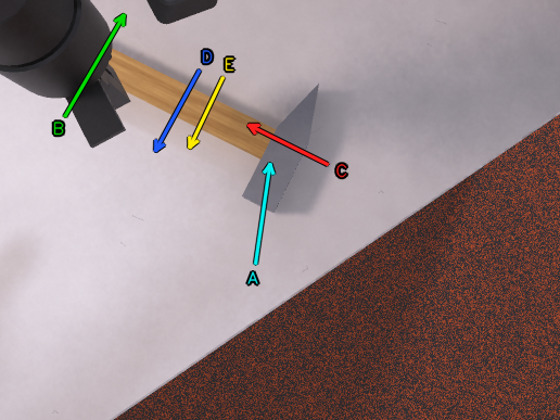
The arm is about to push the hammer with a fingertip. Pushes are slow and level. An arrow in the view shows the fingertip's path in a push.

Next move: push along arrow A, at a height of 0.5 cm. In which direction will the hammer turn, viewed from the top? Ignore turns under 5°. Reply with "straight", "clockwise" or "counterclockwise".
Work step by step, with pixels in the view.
The push goes from (255, 263) to (270, 164).
In the view, it goes mostly up.
The center of mass is at (270, 149).
The push's line passes through the center of mass.
Pushing up, through the center of mass, slides it with almost no turn.
Answer: straight
